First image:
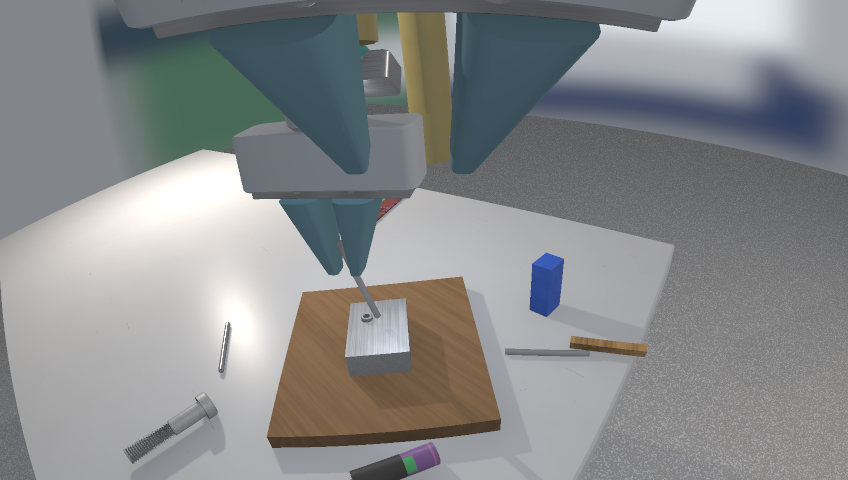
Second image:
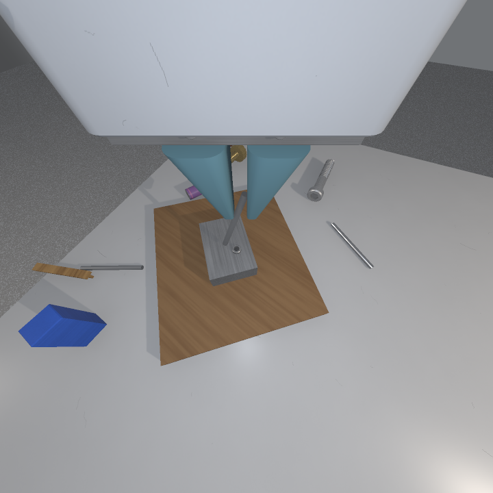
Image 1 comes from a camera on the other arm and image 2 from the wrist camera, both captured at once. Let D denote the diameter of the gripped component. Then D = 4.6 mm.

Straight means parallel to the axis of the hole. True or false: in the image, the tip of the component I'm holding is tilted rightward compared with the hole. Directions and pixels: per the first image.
True
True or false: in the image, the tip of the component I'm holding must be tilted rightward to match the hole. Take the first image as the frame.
False
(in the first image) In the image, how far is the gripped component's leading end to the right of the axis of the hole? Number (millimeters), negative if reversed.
8.0
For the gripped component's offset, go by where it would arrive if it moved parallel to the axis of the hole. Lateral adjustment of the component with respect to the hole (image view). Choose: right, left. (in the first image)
Left
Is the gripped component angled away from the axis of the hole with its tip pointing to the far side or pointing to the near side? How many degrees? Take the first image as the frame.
near side, 6°
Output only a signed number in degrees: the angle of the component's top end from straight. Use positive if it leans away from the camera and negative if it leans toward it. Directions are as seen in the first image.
6
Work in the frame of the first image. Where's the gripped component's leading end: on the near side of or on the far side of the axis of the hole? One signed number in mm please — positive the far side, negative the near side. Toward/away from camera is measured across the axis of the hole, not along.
-7.3
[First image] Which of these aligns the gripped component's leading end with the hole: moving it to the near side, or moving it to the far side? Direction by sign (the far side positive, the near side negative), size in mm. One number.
7.3
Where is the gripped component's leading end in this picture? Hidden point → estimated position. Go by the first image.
(378, 316)
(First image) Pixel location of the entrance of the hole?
(366, 315)
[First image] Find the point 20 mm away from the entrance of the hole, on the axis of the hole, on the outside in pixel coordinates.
(362, 293)
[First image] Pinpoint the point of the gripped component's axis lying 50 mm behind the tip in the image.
(346, 257)
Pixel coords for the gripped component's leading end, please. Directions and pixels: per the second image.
(225, 243)
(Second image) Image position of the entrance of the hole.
(236, 248)
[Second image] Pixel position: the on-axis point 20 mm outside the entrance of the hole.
(235, 237)
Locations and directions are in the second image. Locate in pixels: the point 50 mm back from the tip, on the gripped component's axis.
(239, 207)
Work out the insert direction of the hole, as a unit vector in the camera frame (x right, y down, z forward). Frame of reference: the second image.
[0.00, 0.48, 0.88]
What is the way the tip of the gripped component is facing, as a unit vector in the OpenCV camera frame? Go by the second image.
[-0.30, 0.47, 0.83]
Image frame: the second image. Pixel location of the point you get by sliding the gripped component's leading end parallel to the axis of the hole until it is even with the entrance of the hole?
(225, 245)
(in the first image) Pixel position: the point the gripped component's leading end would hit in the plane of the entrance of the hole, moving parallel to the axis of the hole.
(378, 320)
